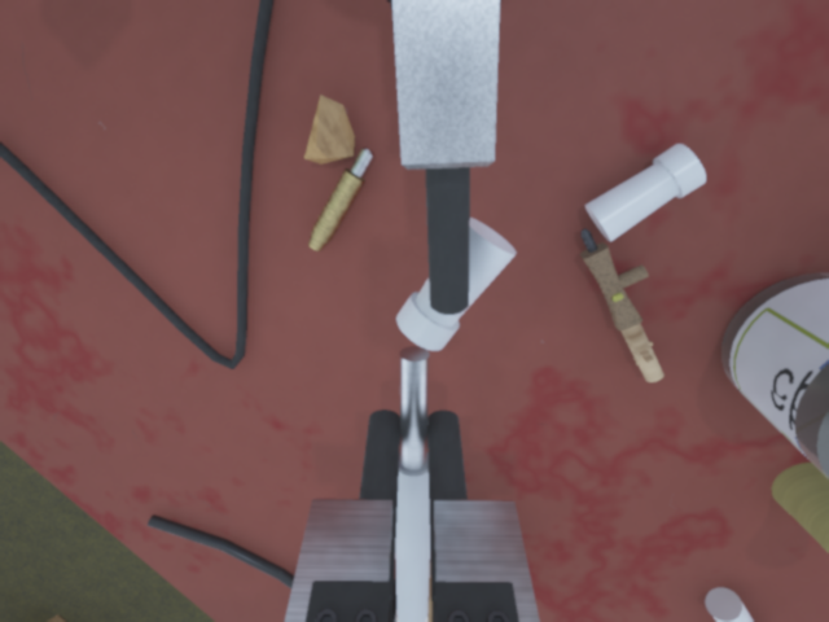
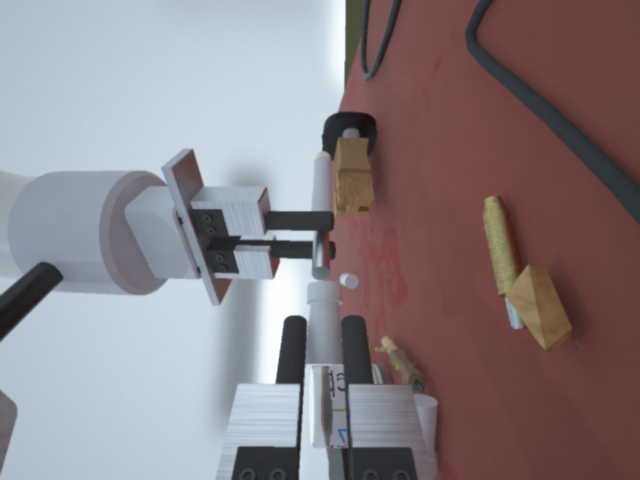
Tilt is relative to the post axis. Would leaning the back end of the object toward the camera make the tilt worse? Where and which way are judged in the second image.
No
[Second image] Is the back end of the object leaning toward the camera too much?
No
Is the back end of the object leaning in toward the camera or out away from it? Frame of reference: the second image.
away
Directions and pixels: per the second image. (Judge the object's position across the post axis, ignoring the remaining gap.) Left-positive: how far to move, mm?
2 mm
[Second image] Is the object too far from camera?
Yes
